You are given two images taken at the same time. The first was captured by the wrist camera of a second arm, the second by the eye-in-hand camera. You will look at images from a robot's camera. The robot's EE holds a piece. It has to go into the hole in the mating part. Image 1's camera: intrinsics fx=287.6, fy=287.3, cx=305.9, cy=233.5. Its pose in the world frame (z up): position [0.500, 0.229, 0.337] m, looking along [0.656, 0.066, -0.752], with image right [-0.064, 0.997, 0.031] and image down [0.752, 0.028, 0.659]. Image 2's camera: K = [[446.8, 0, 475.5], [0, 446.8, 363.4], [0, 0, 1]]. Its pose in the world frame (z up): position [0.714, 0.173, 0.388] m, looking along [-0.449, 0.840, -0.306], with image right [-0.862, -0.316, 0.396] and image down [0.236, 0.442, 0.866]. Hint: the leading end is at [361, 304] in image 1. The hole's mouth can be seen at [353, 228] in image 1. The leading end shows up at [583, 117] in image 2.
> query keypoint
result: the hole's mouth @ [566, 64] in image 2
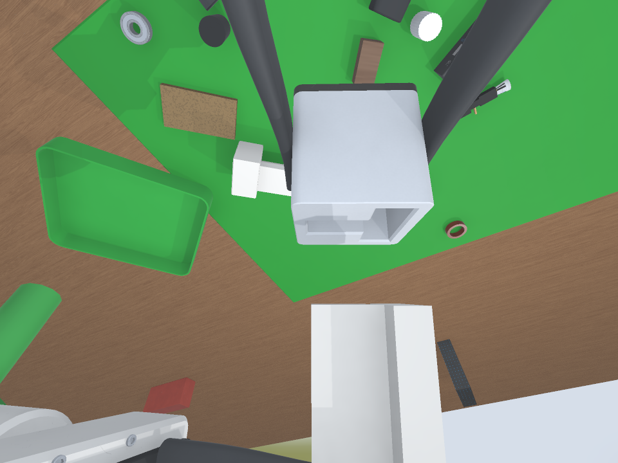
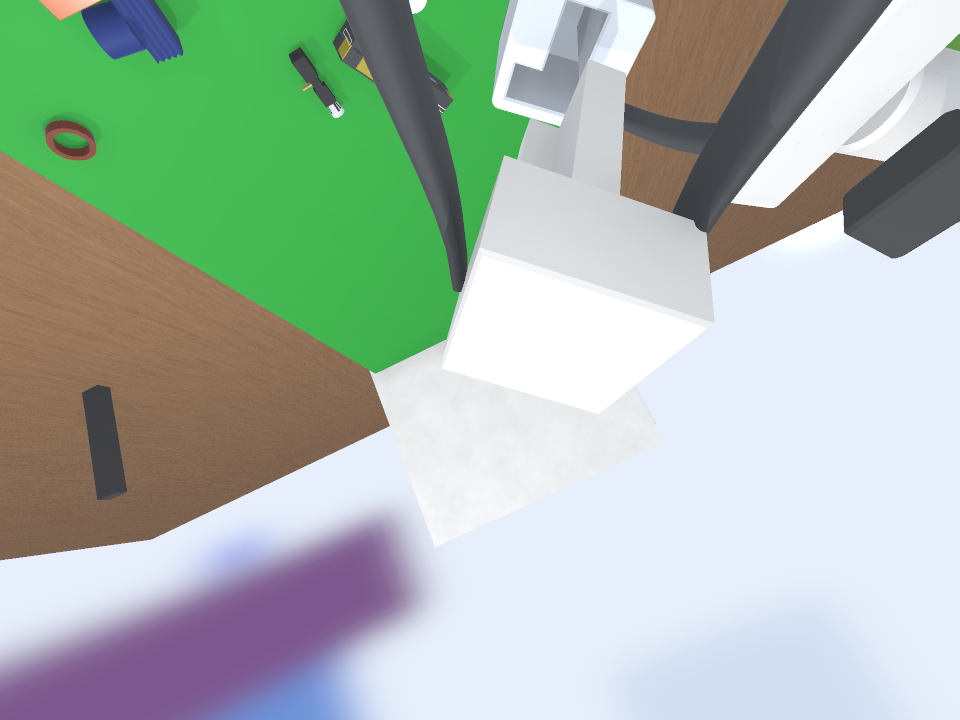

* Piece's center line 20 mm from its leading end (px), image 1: [363, 363]
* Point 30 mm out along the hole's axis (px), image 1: [357, 301]
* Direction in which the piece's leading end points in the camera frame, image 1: [0.00, -0.98, 0.22]
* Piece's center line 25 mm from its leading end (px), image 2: [577, 159]
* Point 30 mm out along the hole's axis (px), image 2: [567, 108]
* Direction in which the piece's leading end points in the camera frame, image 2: [0.20, -0.84, 0.50]
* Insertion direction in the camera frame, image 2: [0.09, -0.87, 0.49]
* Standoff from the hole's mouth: 3.18 cm
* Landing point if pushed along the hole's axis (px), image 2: [581, 69]
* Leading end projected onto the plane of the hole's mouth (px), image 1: [356, 222]
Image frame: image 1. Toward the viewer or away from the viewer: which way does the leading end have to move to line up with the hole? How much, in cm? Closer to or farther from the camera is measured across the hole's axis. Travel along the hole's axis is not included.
0.63 cm away
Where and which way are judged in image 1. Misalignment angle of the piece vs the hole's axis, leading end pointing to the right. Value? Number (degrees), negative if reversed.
1
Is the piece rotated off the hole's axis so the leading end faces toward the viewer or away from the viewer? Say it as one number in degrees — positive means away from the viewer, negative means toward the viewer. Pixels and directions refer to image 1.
-6
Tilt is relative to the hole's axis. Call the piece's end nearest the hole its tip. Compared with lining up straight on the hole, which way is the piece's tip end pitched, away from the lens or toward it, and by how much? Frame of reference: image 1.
Toward the lens, 6°
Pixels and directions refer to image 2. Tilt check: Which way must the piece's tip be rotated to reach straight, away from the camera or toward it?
The tip must be rotated 3° toward the camera.
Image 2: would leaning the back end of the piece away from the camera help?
yes
